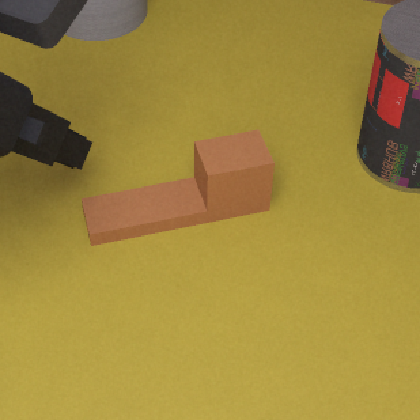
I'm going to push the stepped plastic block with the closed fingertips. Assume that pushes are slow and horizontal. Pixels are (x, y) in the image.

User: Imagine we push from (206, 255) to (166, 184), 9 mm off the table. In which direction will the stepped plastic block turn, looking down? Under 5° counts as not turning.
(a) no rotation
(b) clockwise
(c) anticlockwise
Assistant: b
